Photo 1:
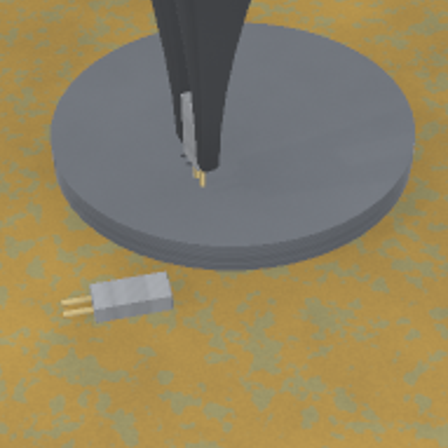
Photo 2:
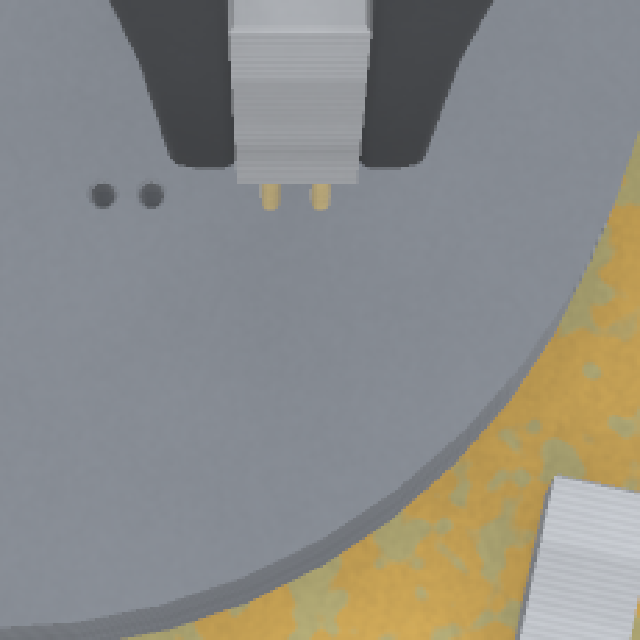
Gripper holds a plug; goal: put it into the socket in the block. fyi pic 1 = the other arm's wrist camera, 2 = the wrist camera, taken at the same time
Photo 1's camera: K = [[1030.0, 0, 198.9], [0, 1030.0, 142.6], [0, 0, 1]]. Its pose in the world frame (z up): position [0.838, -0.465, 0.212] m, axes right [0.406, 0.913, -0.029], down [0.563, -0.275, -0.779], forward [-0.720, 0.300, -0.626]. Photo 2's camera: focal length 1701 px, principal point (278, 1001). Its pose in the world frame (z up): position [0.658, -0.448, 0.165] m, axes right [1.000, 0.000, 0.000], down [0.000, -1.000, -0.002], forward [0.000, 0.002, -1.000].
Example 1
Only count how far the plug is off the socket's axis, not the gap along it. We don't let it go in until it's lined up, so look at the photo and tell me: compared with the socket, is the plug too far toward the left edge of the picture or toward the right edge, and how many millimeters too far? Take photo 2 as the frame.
Toward the right edge, 12 mm
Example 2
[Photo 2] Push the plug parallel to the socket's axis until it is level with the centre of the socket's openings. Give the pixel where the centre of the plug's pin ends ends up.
(295, 217)
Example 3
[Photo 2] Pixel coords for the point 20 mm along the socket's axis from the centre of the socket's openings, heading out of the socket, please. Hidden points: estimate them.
(97, 35)
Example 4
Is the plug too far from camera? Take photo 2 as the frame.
No
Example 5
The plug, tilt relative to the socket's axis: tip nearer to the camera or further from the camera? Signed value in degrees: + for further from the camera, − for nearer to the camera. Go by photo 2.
0
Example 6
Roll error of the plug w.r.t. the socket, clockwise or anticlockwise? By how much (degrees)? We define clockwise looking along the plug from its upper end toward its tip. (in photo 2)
0°
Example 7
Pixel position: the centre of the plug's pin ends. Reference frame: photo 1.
(199, 181)
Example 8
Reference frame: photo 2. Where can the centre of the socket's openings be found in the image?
(127, 193)
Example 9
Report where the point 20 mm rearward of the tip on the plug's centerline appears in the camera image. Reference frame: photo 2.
(299, 40)
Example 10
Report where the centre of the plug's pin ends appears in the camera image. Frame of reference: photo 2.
(295, 200)
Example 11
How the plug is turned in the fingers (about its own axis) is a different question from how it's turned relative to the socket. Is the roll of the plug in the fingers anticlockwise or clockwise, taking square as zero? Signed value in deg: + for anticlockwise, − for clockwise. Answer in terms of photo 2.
0
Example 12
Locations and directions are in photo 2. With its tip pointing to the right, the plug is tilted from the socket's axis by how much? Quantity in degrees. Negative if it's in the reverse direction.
0
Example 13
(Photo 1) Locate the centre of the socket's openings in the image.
(186, 158)
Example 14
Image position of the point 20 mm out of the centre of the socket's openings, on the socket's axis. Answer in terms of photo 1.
(184, 96)
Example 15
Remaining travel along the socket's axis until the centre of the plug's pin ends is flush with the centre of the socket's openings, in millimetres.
3 mm
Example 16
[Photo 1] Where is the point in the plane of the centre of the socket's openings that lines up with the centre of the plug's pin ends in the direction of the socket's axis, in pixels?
(200, 188)
